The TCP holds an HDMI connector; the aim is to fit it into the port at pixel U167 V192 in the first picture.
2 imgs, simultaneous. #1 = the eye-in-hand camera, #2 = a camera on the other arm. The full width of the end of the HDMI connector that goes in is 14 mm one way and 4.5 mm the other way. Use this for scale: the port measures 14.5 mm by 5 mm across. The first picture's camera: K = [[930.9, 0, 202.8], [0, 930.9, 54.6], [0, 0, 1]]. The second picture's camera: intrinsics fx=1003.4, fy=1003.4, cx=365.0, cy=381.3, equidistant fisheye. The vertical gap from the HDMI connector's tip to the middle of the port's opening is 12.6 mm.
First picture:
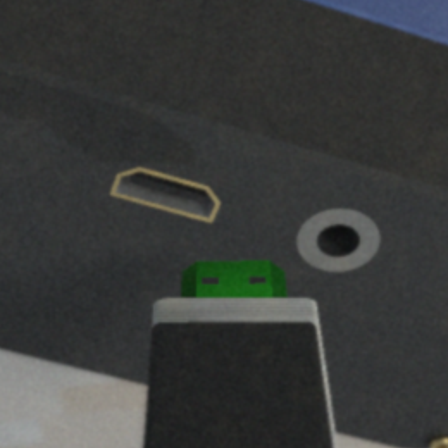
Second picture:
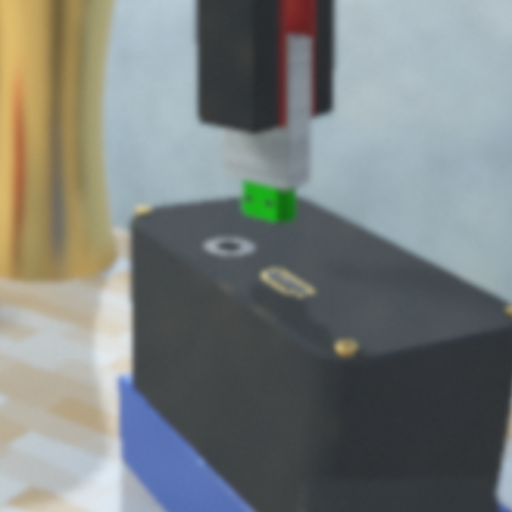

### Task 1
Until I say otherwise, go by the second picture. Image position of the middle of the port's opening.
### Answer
(285, 282)
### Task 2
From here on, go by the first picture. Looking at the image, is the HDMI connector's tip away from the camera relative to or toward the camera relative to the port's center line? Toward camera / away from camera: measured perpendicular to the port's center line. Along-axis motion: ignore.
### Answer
away
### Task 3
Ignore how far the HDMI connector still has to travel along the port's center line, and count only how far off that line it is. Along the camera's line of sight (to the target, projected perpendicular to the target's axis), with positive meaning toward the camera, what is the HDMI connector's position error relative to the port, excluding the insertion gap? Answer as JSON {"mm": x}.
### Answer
{"mm": -3}
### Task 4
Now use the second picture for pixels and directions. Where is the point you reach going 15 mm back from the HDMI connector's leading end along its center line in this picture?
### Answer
(265, 153)
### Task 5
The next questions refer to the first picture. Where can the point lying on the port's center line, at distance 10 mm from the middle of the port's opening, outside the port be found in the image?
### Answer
(163, 239)
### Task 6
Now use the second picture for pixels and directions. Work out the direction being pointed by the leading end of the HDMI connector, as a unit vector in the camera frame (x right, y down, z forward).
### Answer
[-0.03, 0.88, 0.47]
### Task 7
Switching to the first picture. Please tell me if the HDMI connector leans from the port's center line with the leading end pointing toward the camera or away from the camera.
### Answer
away
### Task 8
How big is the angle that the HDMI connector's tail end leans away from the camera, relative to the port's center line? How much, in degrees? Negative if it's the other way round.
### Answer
-4
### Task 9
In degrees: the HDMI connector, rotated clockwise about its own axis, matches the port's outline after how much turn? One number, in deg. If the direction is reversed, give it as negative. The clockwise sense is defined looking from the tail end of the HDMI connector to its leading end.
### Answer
19
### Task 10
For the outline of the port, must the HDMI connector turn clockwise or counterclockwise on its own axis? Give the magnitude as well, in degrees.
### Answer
clockwise, 19°
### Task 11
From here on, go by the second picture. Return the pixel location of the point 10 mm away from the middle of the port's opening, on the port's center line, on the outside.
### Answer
(287, 240)
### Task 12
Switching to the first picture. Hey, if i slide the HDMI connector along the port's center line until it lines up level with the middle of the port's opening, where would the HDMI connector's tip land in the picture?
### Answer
(233, 212)
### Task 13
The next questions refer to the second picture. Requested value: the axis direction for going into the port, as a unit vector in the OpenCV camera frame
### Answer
[-0.08, 0.89, 0.44]
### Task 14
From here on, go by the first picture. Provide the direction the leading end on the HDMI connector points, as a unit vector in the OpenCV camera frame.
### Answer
[0.01, -0.45, 0.89]
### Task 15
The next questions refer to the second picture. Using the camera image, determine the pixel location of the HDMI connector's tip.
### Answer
(266, 216)
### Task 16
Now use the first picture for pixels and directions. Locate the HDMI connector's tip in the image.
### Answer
(233, 272)
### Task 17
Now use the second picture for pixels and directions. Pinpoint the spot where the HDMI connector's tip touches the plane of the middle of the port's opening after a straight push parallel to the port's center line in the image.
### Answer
(263, 267)
